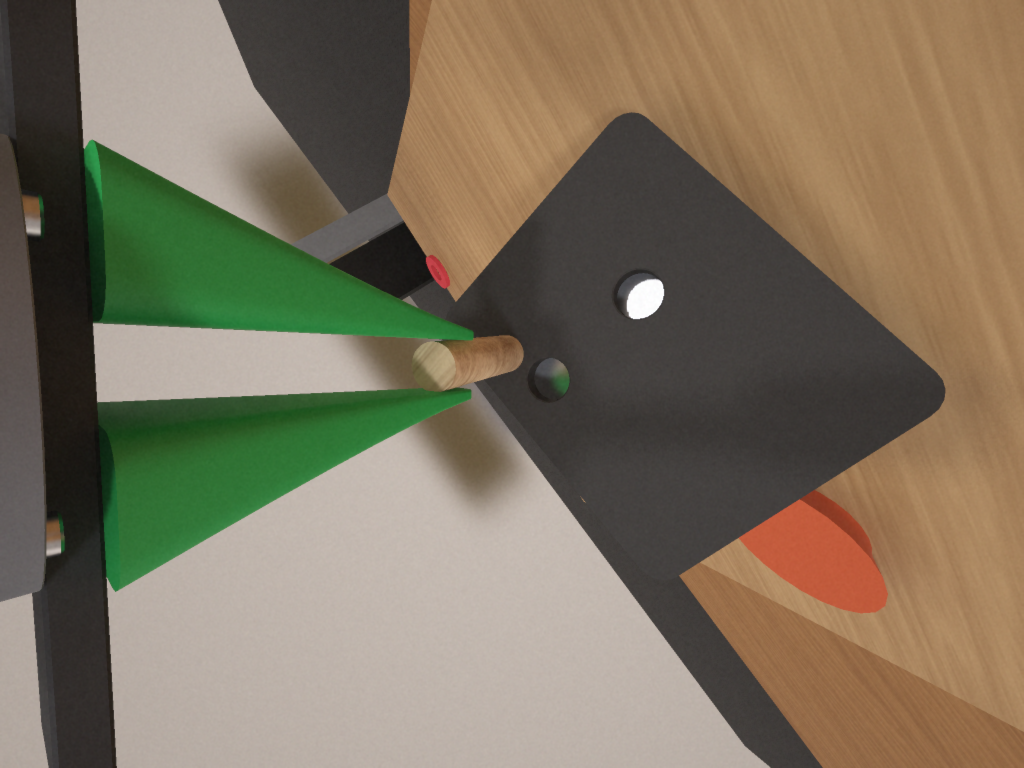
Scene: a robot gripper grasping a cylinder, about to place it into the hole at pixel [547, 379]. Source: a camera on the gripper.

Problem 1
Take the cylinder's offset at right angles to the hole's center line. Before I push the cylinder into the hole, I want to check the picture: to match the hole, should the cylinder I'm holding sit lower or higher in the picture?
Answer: lower

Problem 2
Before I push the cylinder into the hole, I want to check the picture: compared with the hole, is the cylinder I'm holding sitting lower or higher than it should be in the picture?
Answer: higher

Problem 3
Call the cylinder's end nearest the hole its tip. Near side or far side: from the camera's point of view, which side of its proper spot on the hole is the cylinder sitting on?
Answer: Far side

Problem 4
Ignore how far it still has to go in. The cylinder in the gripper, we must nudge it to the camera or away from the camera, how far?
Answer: To the camera, 14.3 mm.

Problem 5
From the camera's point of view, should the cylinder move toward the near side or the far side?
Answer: Toward the near side.

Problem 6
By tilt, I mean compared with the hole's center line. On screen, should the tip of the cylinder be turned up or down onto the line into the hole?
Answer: down
